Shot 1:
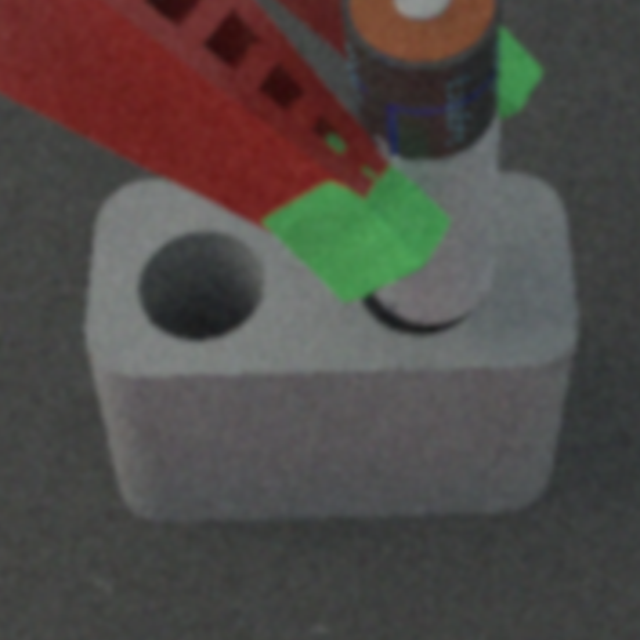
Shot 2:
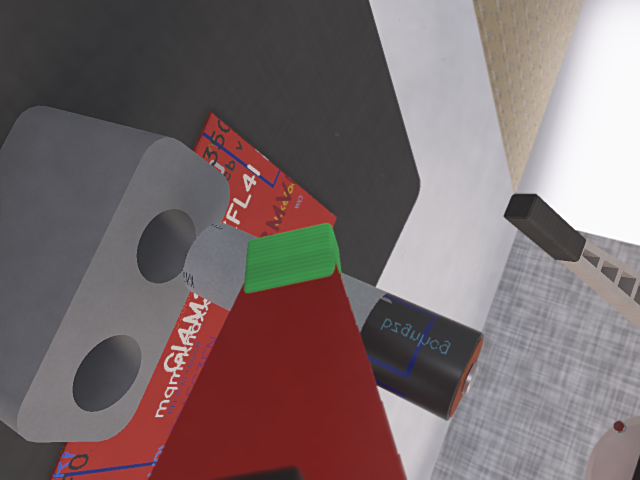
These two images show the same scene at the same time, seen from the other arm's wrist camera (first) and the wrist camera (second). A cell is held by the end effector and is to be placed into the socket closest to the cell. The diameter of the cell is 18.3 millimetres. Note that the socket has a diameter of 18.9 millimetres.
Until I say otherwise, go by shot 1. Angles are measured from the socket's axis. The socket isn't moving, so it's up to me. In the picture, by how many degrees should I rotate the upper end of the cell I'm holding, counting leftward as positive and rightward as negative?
-3°
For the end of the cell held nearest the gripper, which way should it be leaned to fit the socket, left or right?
right
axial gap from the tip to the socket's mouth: 10.0 mm
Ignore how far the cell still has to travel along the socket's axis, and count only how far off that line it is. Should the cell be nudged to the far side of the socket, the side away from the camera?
Yes
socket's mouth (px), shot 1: x=419, y=279
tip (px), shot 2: x=209, y=257
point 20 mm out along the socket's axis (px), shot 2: x=230, y=270
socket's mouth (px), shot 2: x=167, y=246
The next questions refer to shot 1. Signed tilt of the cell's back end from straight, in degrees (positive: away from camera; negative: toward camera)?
-5°
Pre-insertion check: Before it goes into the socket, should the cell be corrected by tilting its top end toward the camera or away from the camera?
Its top end should be tilted 5° away from the camera.
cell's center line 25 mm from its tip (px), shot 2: x=294, y=297
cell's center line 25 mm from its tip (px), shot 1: x=428, y=177
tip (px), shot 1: x=431, y=265
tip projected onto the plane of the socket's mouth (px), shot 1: x=428, y=301
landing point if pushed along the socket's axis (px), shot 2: x=179, y=246
